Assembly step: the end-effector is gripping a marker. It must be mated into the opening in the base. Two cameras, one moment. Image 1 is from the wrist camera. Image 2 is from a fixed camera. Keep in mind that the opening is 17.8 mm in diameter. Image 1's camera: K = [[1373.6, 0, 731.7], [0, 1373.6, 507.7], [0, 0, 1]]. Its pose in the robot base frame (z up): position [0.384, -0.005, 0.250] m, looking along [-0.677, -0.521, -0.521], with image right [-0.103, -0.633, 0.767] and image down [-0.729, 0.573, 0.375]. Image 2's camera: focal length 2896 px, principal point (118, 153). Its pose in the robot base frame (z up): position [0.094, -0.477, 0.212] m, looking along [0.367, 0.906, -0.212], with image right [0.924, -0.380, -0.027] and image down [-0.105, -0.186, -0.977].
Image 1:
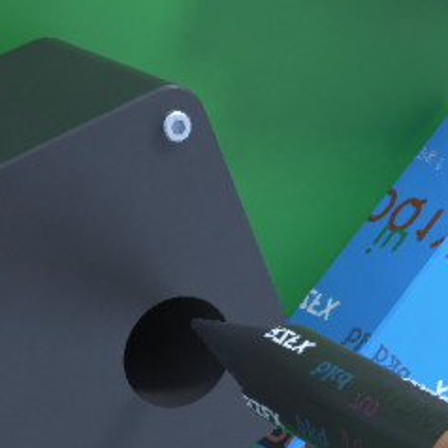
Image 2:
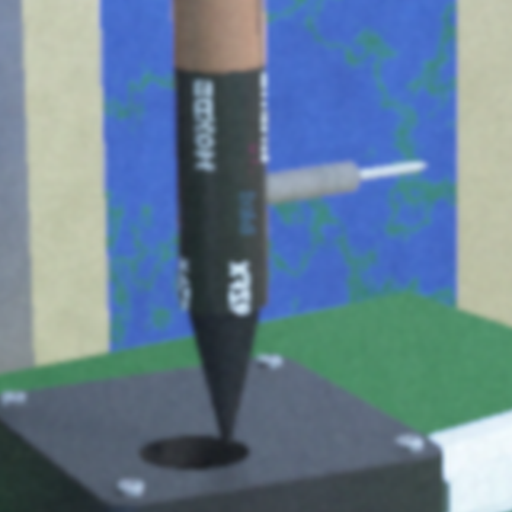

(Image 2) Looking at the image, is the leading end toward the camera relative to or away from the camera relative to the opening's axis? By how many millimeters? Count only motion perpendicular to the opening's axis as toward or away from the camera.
1.3 mm toward
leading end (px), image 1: (194, 323)
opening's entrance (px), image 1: (179, 352)
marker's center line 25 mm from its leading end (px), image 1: (294, 377)
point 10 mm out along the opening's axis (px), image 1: (217, 374)
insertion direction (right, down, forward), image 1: [-0.77, -0.37, 0.52]
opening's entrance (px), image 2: (194, 452)
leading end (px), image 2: (226, 442)
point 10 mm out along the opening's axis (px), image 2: (193, 392)
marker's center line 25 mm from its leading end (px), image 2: (223, 289)
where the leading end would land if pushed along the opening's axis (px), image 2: (227, 454)
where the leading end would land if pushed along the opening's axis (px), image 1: (187, 319)
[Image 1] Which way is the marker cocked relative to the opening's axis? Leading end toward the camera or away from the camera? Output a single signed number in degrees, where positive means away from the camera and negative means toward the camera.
0
